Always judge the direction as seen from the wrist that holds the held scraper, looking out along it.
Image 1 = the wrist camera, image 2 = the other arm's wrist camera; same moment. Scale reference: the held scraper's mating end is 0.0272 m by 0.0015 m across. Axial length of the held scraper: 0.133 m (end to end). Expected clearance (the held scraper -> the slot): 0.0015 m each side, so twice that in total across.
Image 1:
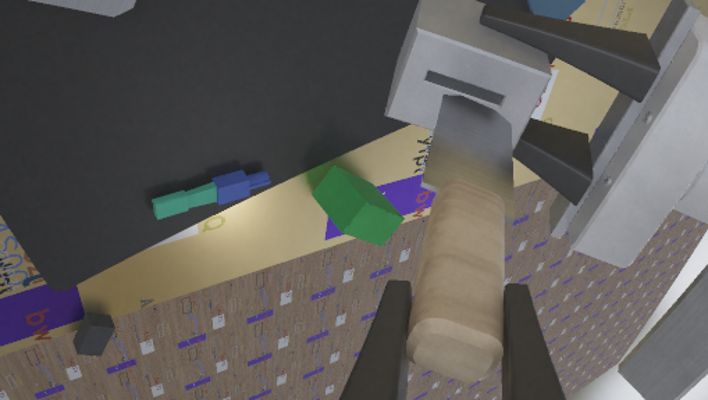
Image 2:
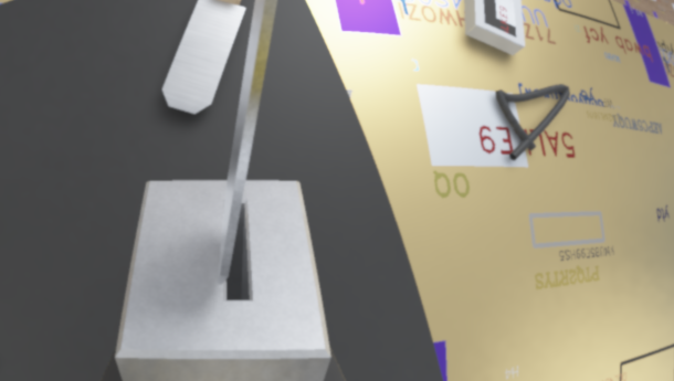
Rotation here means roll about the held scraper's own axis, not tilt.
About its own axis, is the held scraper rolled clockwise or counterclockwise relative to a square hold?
clockwise
